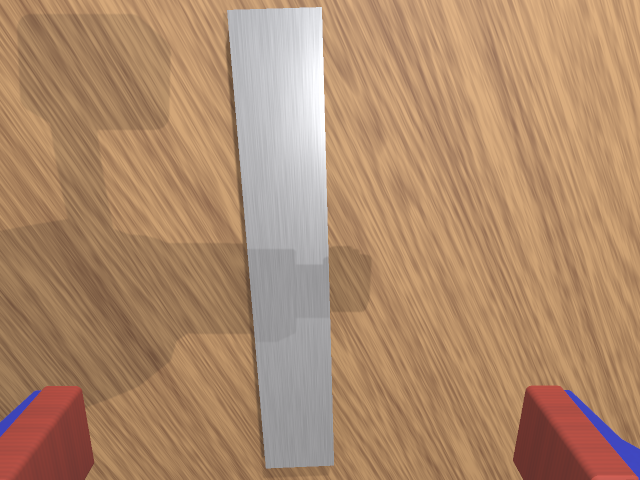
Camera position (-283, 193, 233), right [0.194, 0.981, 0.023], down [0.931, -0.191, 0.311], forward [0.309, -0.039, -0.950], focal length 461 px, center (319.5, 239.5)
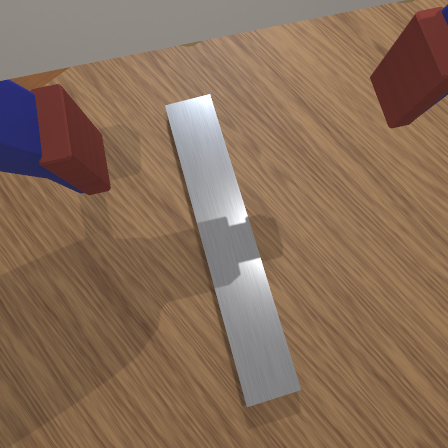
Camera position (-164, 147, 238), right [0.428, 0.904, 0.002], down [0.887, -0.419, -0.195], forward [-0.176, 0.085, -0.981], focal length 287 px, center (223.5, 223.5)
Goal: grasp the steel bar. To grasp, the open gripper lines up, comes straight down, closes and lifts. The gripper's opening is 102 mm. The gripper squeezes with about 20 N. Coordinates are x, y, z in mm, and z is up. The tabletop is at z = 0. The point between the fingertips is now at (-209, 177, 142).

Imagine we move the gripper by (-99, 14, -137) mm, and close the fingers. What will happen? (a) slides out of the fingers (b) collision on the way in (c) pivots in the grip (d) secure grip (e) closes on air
c

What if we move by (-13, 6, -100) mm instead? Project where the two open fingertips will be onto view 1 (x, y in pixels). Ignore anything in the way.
(196, 237) and (431, 239)

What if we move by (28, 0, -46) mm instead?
(177, 398) and (466, 398)

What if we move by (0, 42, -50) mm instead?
(279, 299) and (579, 300)

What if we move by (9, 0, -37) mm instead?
(151, 369) and (471, 369)

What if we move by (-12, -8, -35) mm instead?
(102, 318) and (440, 319)
